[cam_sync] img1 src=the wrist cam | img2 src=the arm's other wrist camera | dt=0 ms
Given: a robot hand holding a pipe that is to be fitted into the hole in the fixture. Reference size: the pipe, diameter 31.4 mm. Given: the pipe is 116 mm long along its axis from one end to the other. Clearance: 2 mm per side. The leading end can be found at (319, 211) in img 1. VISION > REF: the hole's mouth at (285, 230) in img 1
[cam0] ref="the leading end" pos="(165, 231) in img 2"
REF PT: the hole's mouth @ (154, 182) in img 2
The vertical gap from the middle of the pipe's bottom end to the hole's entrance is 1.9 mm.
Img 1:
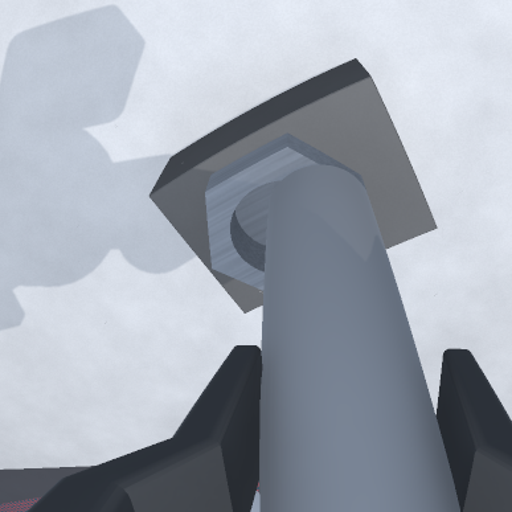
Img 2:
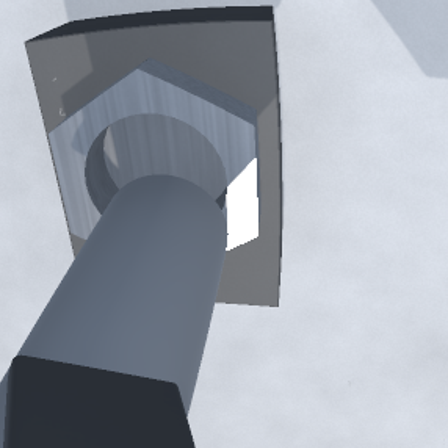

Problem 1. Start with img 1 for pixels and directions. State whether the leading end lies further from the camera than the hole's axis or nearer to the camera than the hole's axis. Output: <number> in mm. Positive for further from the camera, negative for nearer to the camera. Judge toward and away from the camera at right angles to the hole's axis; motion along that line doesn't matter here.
-7.1
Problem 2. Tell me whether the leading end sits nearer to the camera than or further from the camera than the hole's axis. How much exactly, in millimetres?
7.1 mm nearer
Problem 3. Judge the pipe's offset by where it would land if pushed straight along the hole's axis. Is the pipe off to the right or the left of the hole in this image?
The right
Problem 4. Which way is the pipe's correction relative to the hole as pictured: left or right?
Left
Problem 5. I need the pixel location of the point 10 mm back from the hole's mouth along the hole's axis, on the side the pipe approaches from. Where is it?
(285, 246)
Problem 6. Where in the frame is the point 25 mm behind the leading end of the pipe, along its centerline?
(324, 253)
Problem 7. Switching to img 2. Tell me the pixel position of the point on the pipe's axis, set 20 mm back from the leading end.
(148, 273)
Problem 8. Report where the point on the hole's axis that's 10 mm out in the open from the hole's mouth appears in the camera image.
(145, 199)
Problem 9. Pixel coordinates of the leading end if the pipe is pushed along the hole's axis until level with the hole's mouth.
(167, 228)
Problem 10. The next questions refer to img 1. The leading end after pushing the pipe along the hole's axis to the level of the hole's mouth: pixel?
(318, 208)
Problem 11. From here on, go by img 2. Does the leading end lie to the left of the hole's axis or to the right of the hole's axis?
right
